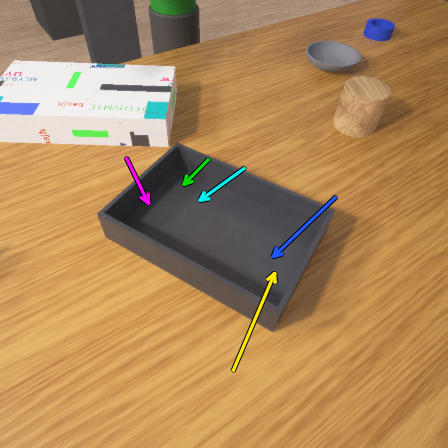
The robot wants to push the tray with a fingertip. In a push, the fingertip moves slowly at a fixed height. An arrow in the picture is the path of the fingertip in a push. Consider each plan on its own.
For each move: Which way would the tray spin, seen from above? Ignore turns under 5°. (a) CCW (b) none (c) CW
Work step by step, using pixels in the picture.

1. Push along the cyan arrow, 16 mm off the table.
Center of mass: (218, 228)
Path: (244, 168) to (200, 200)
Looking along the push, its line passes 33 mm right of the center of mass.
Pushing on the right turns it counterclockwise.
Answer: a

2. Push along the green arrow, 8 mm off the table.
Center of mass: (218, 228)
Path: (208, 159) to (183, 184)
Looking along the push, its line passes 60 mm right of the center of mass.
Pushing on the right turns it counterclockwise.
Answer: a

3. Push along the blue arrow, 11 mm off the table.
Center of mass: (218, 228)
Path: (335, 197) to (273, 256)
Looking along the push, its line passes 55 mm left of the center of mass.
Pushing on the left turns it clockwise.
Answer: c
